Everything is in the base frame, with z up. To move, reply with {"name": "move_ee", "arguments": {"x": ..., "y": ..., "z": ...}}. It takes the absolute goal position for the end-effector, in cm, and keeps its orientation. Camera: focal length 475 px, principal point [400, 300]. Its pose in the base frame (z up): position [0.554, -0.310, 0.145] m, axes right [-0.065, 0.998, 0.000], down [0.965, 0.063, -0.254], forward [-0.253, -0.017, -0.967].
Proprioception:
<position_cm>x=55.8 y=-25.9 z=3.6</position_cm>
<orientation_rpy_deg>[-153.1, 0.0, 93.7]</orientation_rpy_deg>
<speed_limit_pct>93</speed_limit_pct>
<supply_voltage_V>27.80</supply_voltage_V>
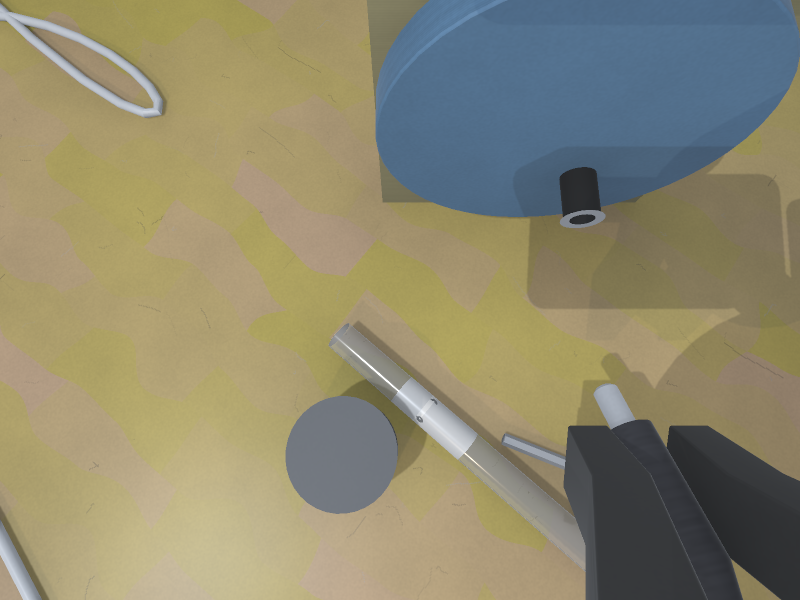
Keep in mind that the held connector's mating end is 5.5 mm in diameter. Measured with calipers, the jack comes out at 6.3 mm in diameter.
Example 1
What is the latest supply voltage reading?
27.80 V
